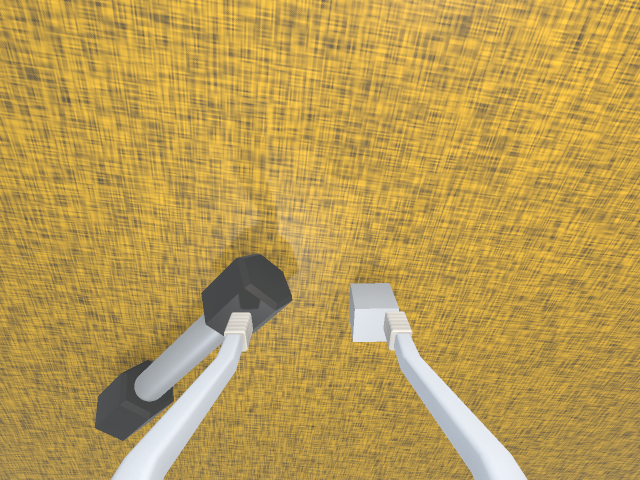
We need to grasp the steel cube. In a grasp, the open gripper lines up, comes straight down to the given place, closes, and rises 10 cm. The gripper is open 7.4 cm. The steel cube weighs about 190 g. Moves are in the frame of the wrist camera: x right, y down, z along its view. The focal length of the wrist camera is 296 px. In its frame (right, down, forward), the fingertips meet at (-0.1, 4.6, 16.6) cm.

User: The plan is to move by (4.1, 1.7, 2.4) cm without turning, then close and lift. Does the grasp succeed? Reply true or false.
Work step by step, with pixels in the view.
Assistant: Open fingertips: (325, 337) and (440, 336)
Their height above the table: 3.8 cm
Way in: clear.
Between the pads: nothing. They close 0.9 cm short of it.
Answer: false

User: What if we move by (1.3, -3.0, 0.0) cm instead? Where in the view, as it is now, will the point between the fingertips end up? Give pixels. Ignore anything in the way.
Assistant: (342, 268)

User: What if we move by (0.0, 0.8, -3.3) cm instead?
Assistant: (317, 360)
